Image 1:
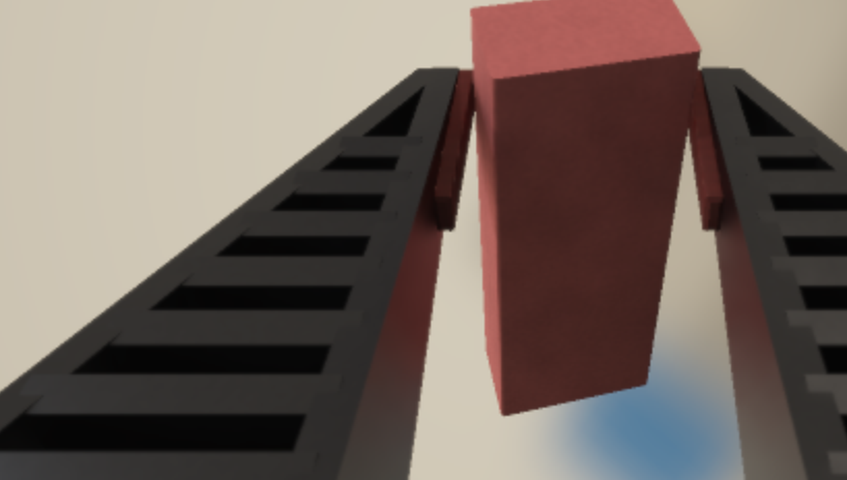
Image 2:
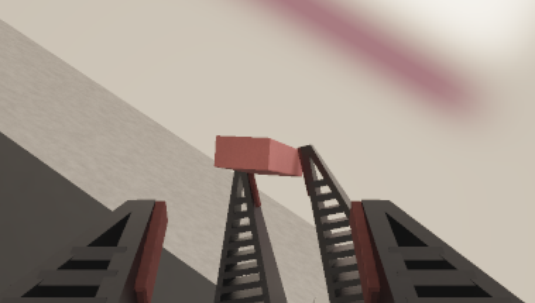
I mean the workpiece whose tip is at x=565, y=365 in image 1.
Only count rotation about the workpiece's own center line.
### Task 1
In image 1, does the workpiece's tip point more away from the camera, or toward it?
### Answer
Away
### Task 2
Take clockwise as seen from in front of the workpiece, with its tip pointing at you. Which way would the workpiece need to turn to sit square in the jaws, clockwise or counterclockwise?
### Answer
Counterclockwise
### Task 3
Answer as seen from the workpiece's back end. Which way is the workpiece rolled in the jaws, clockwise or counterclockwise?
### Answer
Counterclockwise
